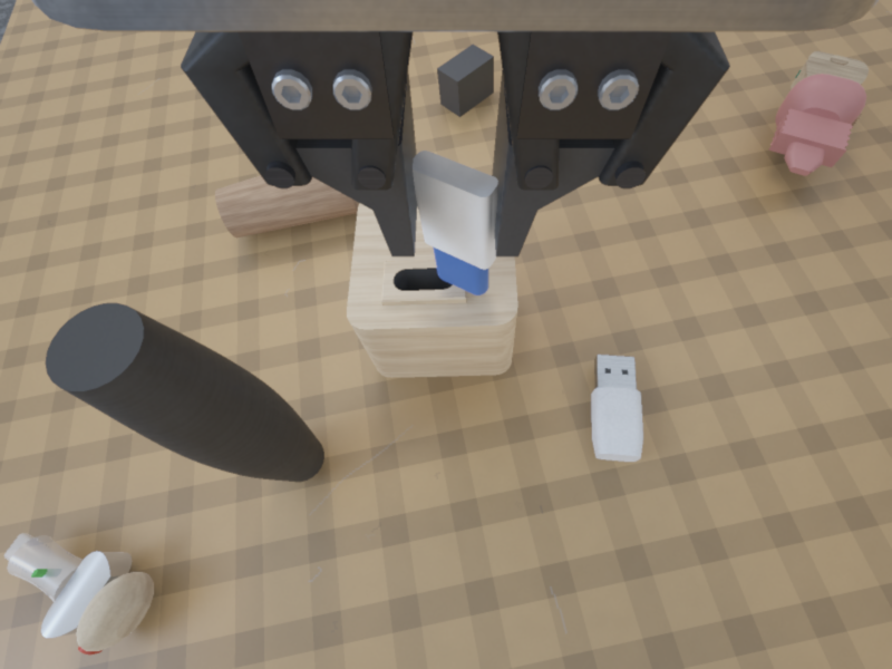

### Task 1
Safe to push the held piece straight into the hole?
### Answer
No. Twist the held piece 31° counterclockwise, as seen from its tail end. Shift the held piece 10.6 mm left and 2.9 mm to the far side. Then slide it straight in.
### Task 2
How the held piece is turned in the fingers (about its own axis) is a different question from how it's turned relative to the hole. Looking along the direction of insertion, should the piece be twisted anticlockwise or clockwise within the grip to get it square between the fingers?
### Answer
anticlockwise
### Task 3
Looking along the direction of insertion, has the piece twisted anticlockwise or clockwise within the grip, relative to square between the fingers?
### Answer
clockwise
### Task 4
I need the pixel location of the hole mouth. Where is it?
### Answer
(424,279)
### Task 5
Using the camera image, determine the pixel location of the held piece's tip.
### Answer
(463,280)
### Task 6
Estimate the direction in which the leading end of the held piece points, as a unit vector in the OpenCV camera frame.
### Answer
[0.07, 0.42, 0.90]
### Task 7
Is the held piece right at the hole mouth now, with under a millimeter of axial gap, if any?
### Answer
yes
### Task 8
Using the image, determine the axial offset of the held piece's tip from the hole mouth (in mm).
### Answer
0.6
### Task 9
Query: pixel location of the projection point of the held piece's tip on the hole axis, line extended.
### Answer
(423,277)
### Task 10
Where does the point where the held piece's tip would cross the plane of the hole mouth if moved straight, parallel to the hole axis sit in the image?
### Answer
(463,281)
